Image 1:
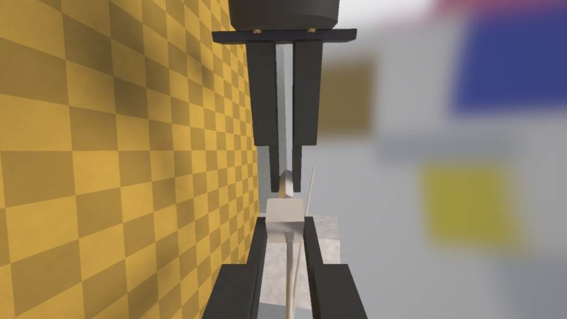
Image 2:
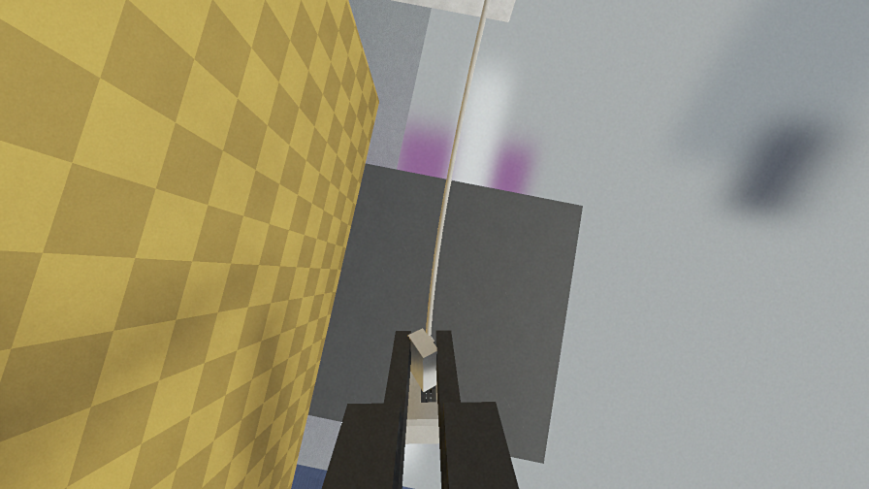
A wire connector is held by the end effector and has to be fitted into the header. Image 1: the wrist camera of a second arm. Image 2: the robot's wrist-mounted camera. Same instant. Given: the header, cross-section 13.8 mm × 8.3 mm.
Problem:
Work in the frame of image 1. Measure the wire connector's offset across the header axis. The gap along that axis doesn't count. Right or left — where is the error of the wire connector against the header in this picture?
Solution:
Left

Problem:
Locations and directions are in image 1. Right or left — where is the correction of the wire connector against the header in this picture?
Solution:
Right

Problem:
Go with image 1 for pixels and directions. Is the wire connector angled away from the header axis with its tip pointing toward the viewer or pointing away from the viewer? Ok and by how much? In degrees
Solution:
0.0°

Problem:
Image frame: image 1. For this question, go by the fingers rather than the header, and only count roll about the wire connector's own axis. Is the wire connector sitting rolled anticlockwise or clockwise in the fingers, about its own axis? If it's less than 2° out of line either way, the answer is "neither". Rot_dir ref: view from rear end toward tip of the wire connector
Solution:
anticlockwise

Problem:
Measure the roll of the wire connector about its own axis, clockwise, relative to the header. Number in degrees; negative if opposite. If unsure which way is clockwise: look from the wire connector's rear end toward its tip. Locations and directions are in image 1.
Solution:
-30.5

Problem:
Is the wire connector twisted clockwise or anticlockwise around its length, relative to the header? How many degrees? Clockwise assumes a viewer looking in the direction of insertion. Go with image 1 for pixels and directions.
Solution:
30.5° anticlockwise

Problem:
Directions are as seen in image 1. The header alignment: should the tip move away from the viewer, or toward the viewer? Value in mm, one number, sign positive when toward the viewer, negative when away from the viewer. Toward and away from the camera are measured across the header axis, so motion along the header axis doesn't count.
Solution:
-0.1

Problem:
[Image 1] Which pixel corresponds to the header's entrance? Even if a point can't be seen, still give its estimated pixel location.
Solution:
(289, 209)

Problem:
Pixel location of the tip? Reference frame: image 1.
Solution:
(285, 199)

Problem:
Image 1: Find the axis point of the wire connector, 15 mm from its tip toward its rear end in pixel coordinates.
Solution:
(285, 185)

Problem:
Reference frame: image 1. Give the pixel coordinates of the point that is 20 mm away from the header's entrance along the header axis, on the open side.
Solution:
(288, 190)

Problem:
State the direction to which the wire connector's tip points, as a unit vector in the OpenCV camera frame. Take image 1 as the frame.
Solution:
[0.00, 0.67, -0.74]

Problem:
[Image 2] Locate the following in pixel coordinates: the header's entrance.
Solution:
(428, 389)

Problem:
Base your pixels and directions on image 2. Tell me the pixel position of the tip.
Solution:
(423, 378)

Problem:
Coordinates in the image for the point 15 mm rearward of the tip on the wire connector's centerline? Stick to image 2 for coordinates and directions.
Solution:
(423, 360)

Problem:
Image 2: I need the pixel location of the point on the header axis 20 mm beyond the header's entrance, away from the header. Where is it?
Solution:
(428, 367)

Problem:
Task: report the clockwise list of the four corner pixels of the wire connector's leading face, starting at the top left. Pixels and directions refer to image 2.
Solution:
(410, 372), (423, 365), (436, 385), (423, 392)

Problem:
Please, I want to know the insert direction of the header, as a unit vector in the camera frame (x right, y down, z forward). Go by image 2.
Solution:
[-0.02, 0.83, 0.56]

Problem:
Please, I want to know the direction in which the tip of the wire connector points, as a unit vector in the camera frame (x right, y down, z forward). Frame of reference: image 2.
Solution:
[-0.02, 0.83, 0.56]

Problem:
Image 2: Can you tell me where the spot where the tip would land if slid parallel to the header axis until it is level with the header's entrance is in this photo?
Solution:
(423, 389)

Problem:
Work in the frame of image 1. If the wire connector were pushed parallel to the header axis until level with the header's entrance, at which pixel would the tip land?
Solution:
(285, 209)
